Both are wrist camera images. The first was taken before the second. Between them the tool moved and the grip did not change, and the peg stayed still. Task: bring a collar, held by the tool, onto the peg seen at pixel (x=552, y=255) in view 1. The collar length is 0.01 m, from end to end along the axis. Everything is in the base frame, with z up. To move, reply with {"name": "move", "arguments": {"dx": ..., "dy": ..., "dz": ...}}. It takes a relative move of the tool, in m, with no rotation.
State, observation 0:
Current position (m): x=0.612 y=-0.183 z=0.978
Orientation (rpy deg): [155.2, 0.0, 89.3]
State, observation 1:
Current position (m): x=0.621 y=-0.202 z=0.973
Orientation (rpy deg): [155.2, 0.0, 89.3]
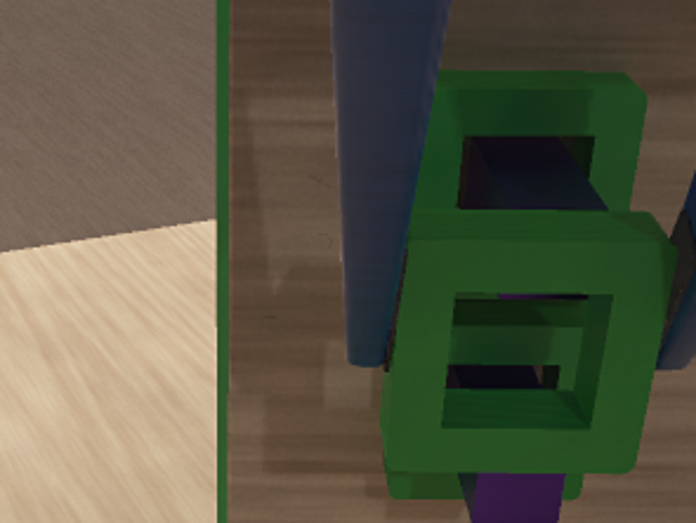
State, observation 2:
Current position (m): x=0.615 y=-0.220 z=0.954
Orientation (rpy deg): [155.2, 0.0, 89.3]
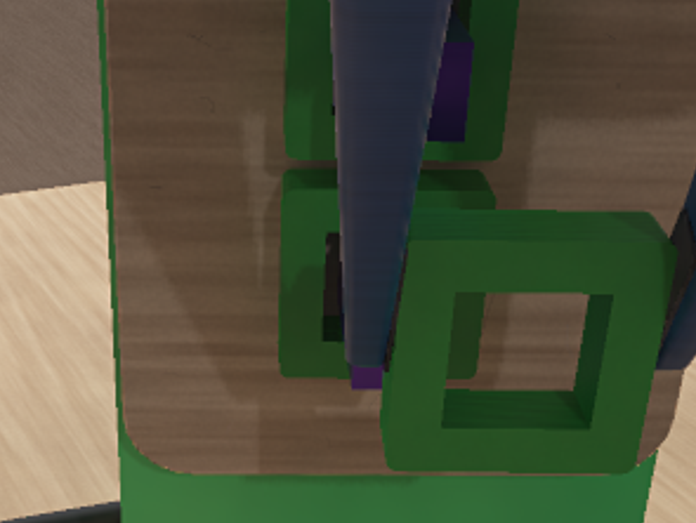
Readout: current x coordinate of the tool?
0.615 m
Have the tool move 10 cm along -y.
{"name": "move", "arguments": {"dx": 0.000, "dy": -0.100, "dz": 0.000}}
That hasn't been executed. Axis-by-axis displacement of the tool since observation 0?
x=0.003 y=-0.037 z=-0.024
